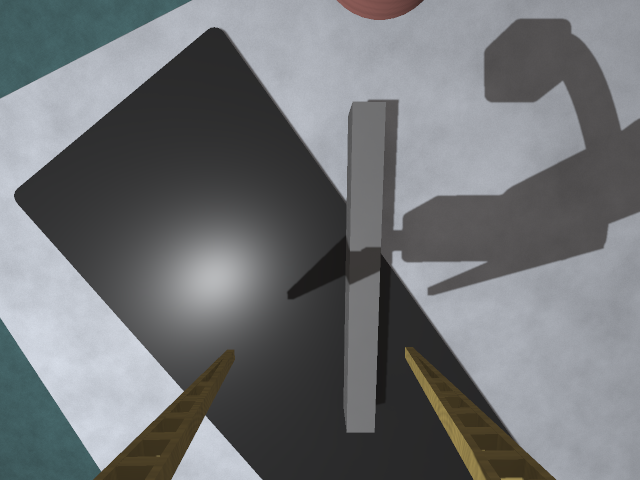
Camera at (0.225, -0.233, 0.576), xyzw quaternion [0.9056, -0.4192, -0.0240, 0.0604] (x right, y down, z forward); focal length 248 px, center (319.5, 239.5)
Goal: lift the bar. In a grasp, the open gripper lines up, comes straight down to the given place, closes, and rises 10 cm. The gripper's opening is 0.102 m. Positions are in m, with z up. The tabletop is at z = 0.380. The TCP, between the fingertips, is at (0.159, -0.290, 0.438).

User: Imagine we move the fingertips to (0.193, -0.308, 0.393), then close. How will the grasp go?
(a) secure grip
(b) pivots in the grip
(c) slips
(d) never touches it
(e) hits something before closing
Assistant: a

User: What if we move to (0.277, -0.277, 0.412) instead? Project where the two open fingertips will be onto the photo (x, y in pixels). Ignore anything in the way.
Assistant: (343, 191) and (498, 189)

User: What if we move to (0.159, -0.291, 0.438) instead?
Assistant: (235, 356) and (405, 353)

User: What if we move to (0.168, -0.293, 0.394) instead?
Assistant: (263, 316) and (395, 314)

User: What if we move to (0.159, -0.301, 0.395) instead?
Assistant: (264, 330) and (396, 328)
